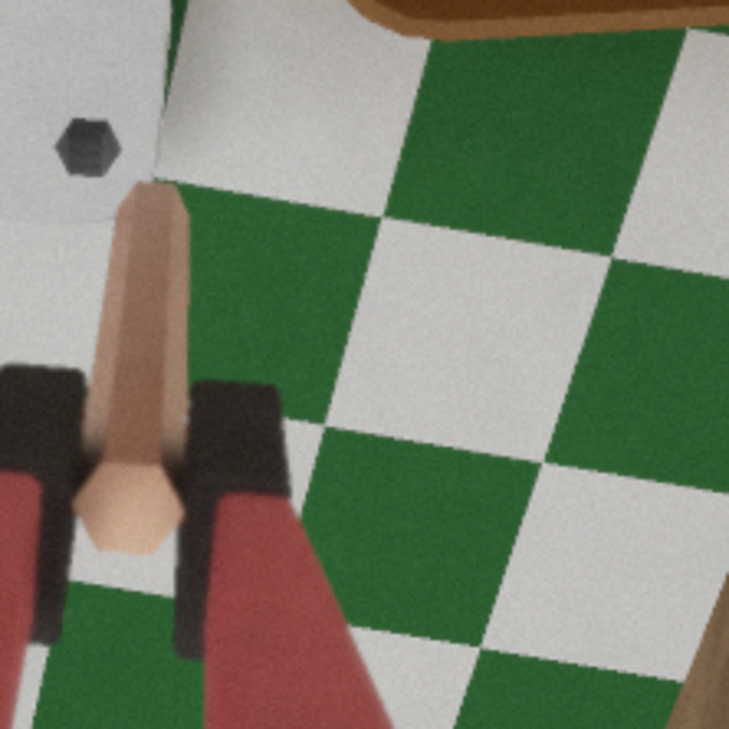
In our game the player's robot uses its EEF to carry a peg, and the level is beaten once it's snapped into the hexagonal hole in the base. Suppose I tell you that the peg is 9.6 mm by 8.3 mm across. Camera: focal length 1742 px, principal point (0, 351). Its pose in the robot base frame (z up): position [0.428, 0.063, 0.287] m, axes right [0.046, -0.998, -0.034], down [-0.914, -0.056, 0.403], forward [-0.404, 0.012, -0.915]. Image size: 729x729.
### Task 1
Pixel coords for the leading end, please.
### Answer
(152, 212)
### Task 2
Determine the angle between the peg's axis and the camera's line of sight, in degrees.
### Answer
16°
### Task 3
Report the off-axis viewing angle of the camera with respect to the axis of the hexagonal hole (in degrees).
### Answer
17°
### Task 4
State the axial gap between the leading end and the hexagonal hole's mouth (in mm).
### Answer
27.5 mm
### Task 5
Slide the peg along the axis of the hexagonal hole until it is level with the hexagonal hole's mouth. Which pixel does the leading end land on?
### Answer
(144, 150)
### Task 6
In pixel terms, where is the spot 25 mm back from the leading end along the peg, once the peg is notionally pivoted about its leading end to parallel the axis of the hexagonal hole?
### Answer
(162, 282)
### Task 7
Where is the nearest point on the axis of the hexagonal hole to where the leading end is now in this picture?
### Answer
(90, 209)
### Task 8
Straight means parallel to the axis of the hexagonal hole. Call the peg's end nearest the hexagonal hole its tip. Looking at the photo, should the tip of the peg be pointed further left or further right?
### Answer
It should be pointed further left.
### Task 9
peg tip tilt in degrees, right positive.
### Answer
4
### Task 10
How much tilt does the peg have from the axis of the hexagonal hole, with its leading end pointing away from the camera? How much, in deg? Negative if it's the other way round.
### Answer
+3
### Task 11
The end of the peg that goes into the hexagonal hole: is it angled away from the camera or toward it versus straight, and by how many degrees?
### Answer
Away from the camera, 3°
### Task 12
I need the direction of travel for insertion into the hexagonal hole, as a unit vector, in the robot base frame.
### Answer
[0.00, 0.00, -1.00]
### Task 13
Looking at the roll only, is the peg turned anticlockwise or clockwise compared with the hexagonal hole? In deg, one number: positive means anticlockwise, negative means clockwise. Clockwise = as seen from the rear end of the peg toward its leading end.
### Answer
0
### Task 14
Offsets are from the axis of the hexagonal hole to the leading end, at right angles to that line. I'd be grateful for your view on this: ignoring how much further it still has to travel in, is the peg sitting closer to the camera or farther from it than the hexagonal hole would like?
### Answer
farther
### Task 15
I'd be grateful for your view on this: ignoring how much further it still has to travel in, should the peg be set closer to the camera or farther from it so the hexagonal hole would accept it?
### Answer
closer
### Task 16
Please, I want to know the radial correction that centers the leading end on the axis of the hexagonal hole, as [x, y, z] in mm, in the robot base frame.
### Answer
[-0.1, 8.2, 0.0]
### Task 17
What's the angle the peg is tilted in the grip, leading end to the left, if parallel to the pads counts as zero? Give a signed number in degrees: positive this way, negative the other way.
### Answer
0
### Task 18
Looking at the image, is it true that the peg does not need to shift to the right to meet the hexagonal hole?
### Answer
Yes
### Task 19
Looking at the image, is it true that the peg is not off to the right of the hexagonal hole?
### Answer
No
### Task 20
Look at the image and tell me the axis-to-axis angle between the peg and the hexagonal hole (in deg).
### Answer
5°
